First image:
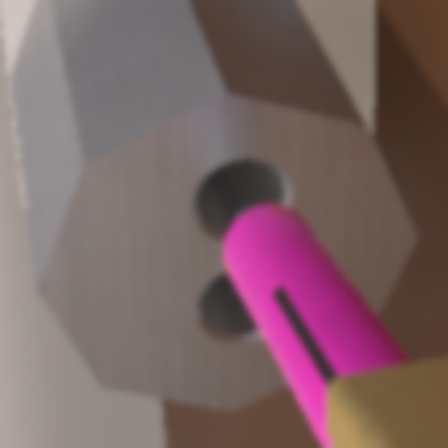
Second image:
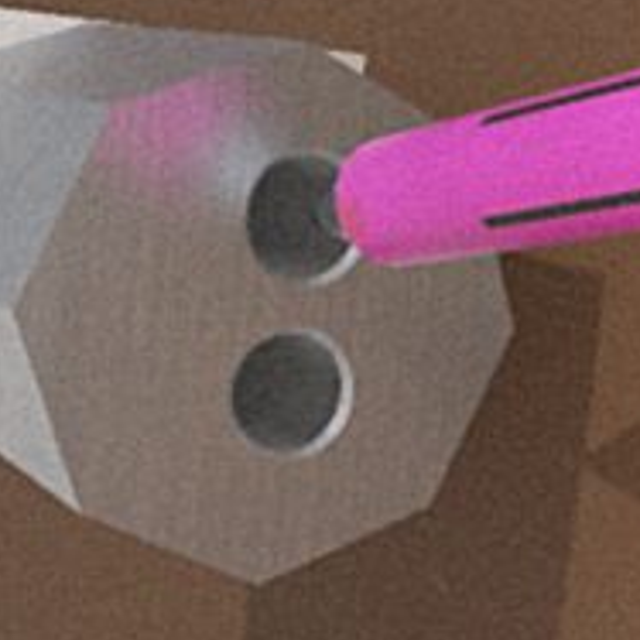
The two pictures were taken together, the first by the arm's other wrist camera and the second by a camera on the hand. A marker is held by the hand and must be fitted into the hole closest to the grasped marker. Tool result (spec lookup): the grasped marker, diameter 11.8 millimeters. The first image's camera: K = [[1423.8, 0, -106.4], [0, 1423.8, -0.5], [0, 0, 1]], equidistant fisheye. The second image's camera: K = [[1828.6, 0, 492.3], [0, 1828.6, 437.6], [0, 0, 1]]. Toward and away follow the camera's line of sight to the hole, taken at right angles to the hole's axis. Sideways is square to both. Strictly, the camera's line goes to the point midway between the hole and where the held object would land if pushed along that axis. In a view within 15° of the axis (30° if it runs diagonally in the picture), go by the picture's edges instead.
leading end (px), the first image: (243, 208)
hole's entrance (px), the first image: (242, 201)
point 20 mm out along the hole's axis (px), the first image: (272, 286)
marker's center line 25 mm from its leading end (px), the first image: (288, 279)
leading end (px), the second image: (314, 218)
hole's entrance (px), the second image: (308, 218)
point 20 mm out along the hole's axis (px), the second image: (404, 244)
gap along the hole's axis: 1.9 mm
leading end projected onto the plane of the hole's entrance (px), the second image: (306, 216)
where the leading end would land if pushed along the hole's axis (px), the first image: (240, 200)

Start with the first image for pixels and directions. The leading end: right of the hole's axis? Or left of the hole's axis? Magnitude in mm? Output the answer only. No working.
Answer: 0.2 mm left

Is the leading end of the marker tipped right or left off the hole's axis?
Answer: left

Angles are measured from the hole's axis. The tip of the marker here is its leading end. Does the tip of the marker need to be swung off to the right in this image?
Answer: Yes.

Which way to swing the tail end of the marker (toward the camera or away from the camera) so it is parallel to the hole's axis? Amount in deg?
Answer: 12 degrees away

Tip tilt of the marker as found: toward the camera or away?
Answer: As found, the tip is tilted 12° away from the camera.

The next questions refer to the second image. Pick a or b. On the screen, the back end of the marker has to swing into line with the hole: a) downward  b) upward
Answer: a

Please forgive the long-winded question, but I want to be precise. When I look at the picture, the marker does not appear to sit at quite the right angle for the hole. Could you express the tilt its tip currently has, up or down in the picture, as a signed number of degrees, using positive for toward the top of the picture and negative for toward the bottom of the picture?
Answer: -13°
